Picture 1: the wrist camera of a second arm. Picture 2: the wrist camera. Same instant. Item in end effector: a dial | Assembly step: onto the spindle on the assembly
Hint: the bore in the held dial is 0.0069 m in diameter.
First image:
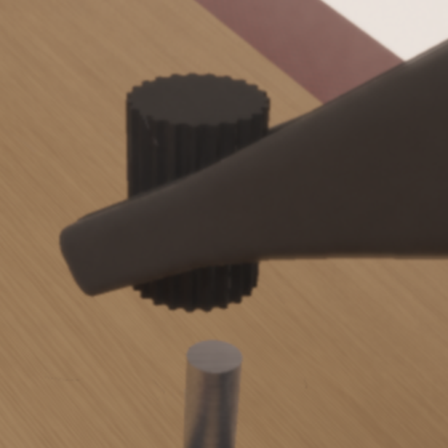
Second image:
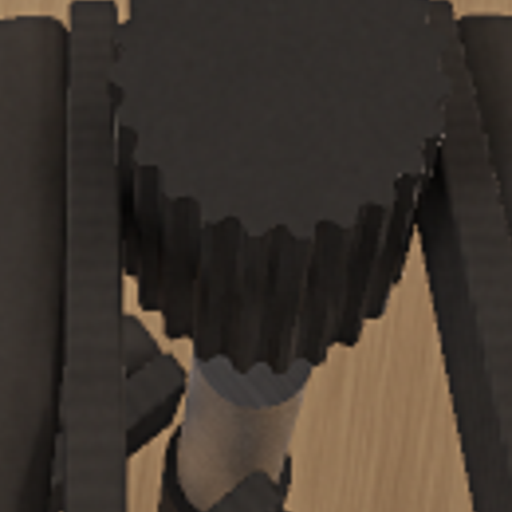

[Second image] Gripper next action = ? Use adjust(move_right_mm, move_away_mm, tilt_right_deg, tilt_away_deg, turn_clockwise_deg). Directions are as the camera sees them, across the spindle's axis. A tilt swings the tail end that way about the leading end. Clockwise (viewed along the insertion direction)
adjust(1.0, -3.3, 2, 1, 0)
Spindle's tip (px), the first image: (214, 355)
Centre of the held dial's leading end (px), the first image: (193, 276)
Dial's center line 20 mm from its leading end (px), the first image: (197, 112)
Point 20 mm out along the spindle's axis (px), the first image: (223, 203)
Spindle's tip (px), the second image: (255, 345)
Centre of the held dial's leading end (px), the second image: (262, 226)
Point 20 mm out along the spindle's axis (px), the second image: (282, 227)
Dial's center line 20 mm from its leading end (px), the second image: (278, 82)
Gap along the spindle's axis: 9.7 mm
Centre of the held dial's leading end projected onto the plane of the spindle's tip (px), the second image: (250, 282)
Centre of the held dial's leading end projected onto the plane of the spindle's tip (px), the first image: (190, 345)
